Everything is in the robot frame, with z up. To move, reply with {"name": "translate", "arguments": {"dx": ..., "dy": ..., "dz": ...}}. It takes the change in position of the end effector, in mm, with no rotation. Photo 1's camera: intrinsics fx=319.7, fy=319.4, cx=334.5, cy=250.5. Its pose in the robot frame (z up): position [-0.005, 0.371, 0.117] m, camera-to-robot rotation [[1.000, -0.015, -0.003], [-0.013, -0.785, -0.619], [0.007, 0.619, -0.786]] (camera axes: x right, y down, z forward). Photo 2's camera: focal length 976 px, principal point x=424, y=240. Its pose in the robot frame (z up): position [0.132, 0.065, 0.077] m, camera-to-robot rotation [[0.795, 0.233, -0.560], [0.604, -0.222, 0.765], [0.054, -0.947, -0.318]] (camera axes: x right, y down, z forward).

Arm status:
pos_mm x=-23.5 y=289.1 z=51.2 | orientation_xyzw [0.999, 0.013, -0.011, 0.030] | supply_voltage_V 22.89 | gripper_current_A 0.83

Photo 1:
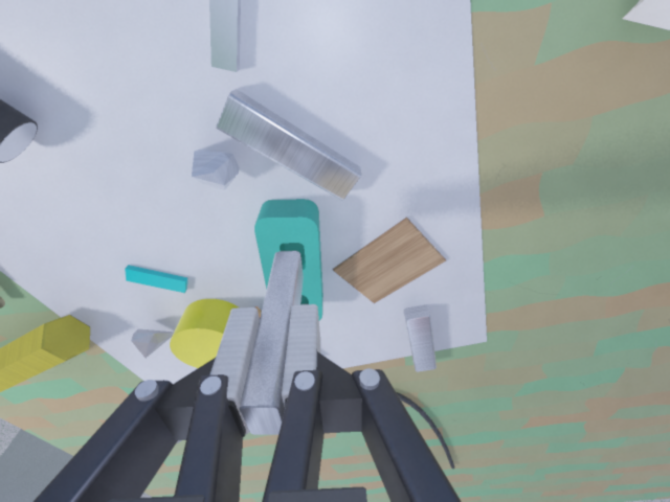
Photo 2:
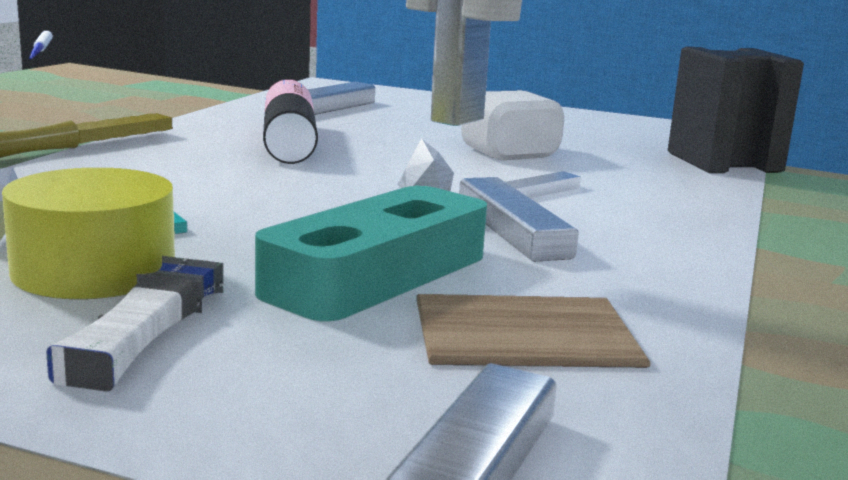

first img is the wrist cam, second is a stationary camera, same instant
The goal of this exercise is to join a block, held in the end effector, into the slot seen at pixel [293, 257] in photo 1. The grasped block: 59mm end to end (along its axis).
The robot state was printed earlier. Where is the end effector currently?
x=-23.5 y=289.1 z=51.2
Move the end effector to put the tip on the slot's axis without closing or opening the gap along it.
{"name": "translate", "arguments": {"dx": -2.4, "dy": -14.8, "dz": 0.0}}
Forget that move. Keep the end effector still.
{"name": "translate", "arguments": {"dx": 0.0, "dy": 0.0, "dz": 0.0}}
